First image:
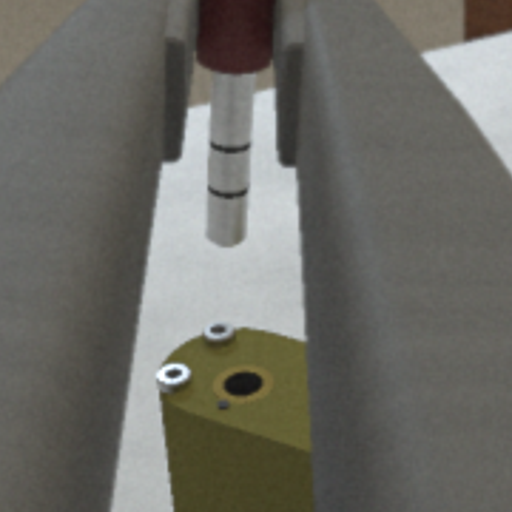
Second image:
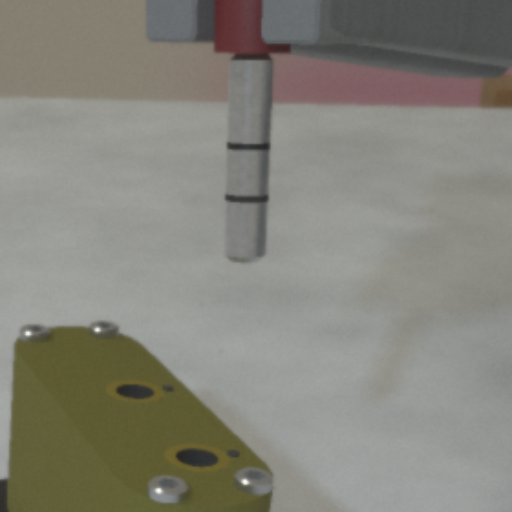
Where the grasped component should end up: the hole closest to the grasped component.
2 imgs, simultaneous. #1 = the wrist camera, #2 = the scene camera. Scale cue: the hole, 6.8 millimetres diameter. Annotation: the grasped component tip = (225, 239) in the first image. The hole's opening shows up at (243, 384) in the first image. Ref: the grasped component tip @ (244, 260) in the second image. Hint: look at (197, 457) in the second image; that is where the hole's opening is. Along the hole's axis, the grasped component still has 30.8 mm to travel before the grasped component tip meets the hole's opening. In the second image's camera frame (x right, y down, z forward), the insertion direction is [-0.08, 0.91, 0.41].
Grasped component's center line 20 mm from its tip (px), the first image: (231, 121)
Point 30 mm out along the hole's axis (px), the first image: (227, 223)
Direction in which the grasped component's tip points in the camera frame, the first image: [-0.05, 0.94, 0.34]
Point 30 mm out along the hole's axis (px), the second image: (217, 273)
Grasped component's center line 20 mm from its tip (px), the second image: (249, 124)
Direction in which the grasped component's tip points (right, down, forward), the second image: [-0.01, 0.95, 0.30]
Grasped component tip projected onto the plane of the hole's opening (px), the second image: (222, 445)
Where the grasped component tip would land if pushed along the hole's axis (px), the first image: (242, 410)

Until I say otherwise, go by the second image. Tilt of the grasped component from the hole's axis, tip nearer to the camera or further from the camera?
Nearer

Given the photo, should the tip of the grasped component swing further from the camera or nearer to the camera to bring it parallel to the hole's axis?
Further

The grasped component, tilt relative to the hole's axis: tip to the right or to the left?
Right

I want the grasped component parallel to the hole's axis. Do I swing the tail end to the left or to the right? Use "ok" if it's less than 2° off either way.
Right

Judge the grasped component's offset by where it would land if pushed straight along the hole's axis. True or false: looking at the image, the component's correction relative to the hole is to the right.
False

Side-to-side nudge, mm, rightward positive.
-4 mm

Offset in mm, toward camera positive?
-6 mm

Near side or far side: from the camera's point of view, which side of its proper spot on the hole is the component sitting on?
Far side

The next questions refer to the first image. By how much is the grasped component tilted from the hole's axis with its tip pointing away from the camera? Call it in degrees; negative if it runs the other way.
3
